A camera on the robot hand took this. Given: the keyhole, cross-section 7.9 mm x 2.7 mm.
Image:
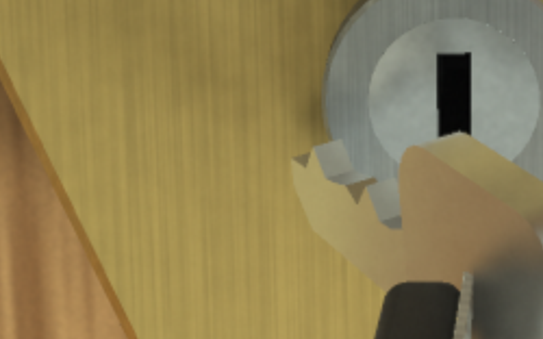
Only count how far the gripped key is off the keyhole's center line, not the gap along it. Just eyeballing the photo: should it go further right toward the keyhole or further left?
It should go further right.

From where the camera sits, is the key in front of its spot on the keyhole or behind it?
behind

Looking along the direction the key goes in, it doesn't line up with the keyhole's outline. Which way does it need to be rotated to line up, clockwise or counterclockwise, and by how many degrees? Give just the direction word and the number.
clockwise 5

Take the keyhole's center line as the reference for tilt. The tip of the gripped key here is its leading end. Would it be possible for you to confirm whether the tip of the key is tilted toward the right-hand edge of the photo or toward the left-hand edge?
It is tilted toward the left-hand edge.

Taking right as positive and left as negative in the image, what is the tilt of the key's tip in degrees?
-29°

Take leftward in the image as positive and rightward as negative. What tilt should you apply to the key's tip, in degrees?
-29°
